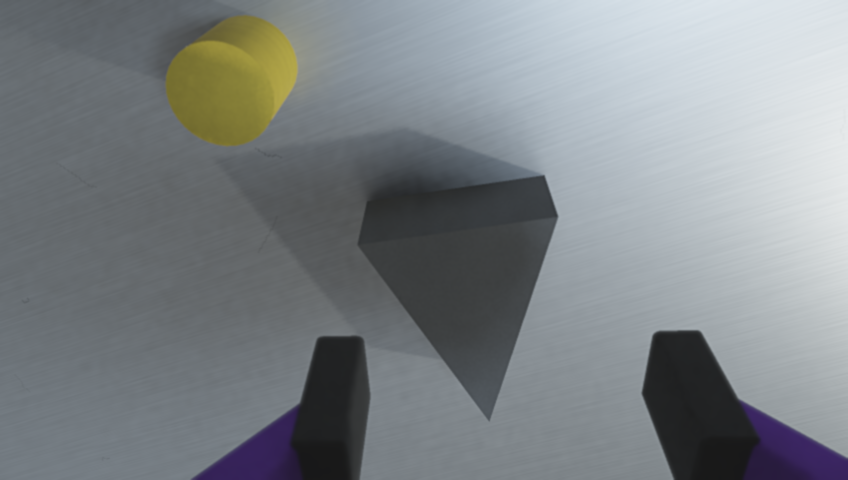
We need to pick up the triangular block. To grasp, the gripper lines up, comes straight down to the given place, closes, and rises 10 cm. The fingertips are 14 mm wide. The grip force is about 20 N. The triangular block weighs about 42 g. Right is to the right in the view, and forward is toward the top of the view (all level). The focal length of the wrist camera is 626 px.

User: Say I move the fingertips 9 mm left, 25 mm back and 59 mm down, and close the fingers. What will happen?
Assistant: It's held firmly, and lifts cleanly.

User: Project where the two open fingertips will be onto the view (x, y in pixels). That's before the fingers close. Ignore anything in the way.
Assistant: [362, 293] and [543, 289]

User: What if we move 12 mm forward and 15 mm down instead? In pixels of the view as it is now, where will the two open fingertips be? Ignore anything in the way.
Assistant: [373, 272] and [637, 266]
